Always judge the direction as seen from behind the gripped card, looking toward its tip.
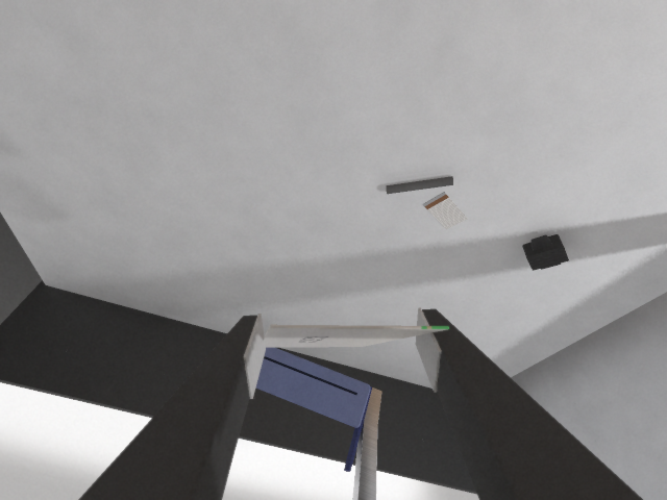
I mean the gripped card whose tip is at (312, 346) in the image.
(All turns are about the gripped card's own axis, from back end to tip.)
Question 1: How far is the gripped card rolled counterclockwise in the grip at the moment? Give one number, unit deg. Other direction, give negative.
-1
